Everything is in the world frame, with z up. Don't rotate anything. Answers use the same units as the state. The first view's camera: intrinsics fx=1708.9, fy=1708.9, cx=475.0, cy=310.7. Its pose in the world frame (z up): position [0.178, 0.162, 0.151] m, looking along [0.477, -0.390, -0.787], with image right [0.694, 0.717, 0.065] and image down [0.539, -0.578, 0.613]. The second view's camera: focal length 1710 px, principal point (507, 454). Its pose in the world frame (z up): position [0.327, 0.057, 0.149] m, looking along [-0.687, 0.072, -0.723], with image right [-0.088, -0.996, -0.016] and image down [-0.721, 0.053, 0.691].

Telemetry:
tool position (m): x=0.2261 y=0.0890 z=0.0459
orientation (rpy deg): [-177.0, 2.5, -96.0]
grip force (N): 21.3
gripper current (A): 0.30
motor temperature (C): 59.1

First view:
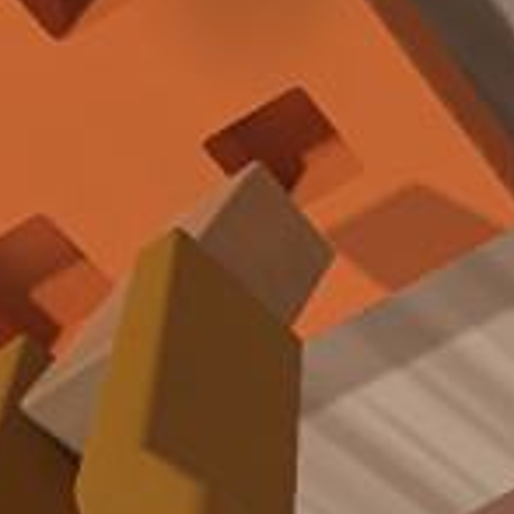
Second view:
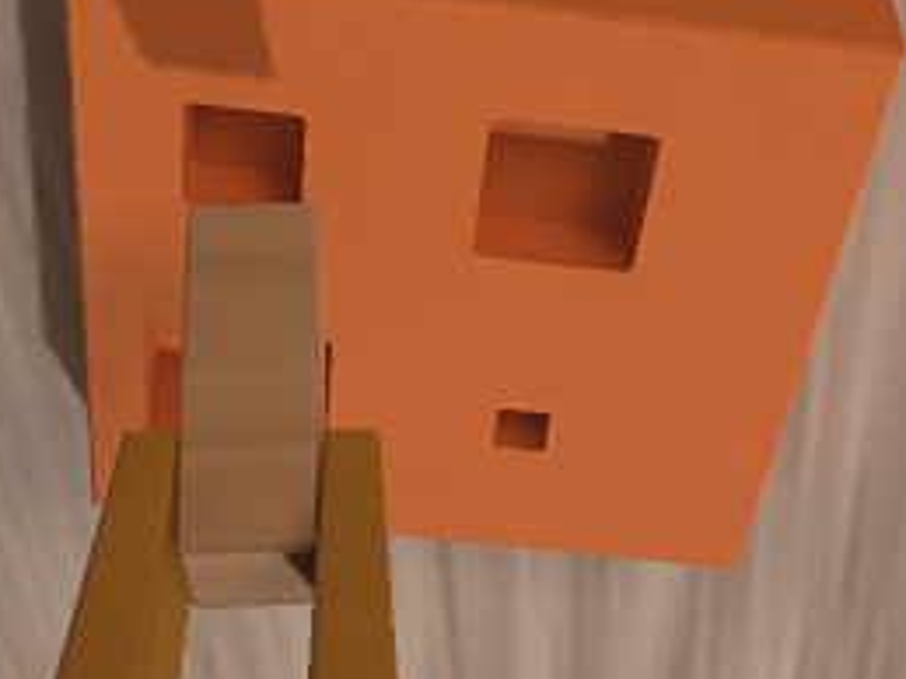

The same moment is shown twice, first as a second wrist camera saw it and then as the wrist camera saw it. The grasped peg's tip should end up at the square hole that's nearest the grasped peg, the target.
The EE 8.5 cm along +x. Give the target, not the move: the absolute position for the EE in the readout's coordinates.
x=0.3111 y=0.0890 z=0.0459
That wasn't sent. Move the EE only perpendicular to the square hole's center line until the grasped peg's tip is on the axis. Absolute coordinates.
x=0.2271 y=0.0917 z=0.0459
